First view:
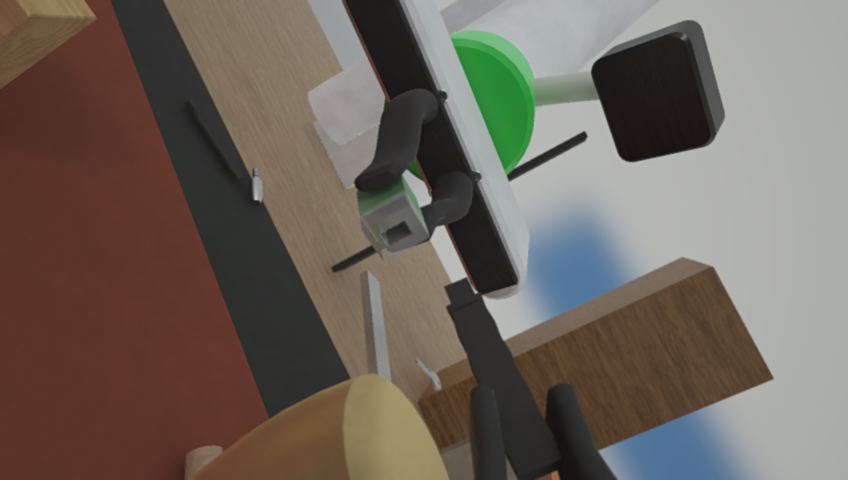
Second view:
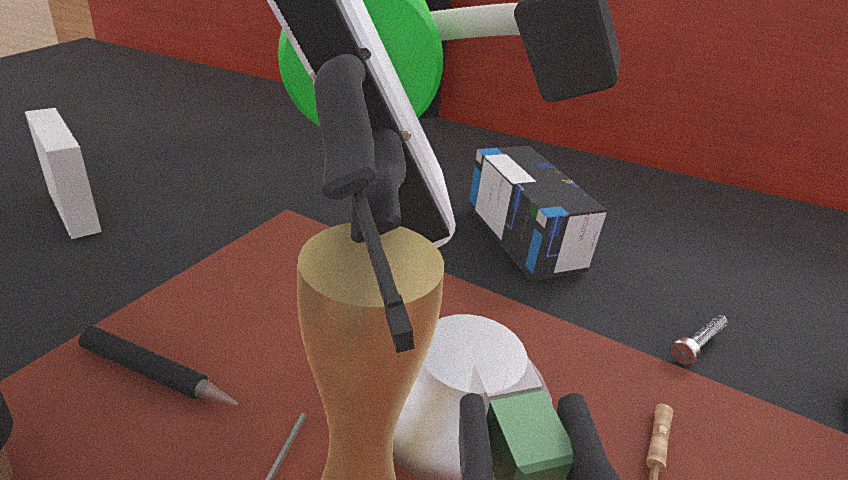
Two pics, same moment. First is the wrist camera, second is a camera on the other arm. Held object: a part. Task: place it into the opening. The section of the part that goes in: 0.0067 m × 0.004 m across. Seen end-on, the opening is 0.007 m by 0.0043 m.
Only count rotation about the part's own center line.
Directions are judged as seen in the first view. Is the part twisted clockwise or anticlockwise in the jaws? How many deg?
Anticlockwise, 18 deg
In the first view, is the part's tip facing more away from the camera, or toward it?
Away
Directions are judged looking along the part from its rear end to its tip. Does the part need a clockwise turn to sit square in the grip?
Yes
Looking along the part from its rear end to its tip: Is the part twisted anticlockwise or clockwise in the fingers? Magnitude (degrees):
Anticlockwise, 18 deg
